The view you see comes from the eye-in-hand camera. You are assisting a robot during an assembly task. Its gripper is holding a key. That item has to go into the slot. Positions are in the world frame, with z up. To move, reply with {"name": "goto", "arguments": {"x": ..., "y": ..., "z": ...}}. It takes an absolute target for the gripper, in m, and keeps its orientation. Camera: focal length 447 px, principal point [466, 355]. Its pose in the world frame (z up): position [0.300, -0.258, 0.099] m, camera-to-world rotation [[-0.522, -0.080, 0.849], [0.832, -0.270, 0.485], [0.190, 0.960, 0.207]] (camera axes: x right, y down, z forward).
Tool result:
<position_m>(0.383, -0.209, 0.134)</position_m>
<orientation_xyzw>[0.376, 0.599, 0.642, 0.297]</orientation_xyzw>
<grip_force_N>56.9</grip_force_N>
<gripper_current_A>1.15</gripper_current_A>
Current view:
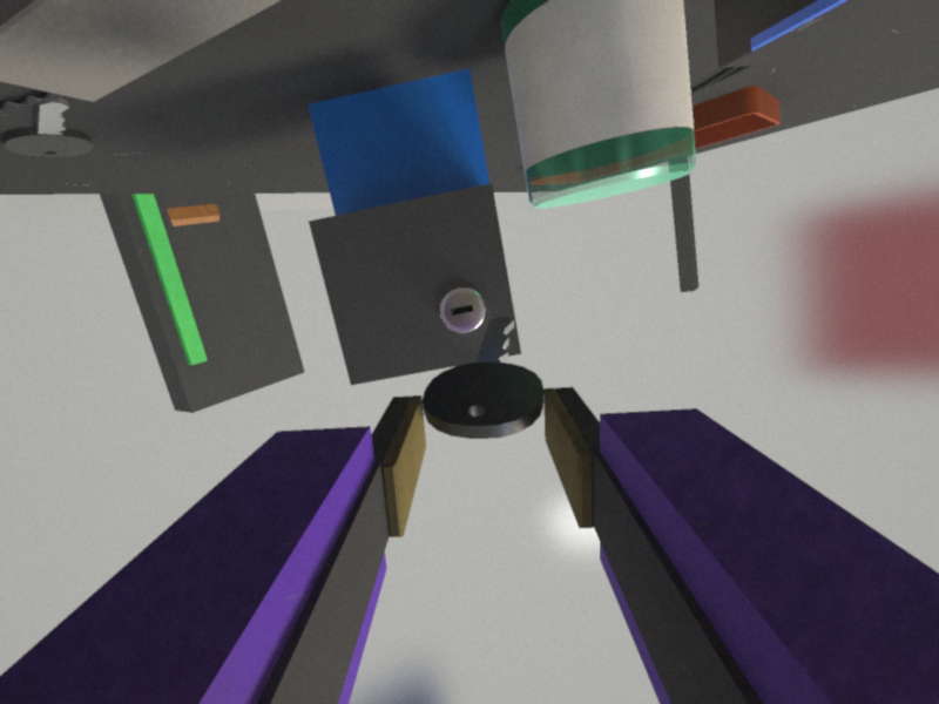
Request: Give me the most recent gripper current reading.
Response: 1.15 A
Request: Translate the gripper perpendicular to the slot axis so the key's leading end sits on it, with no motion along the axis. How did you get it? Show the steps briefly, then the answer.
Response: Now at (0.383, -0.209, 0.134)
Move by (0.007, -0.012, -0.002)
x: 0.383 + 0.007 = 0.390
y: -0.209 - 0.012 = -0.221
z: 0.134 - 0.002 = 0.132
So: {"name": "goto", "arguments": {"x": 0.390, "y": -0.221, "z": 0.132}}
